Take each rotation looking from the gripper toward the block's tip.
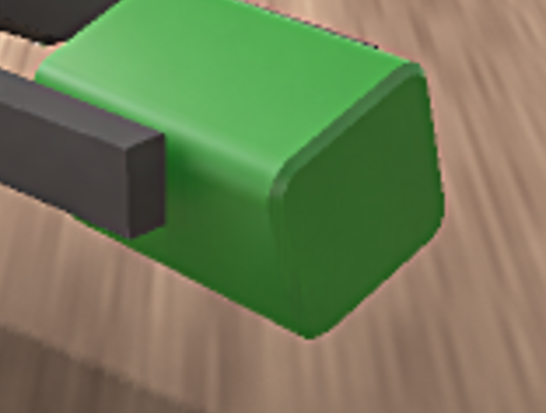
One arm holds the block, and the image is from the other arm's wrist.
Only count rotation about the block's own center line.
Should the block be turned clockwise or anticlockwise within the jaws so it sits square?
Anticlockwise
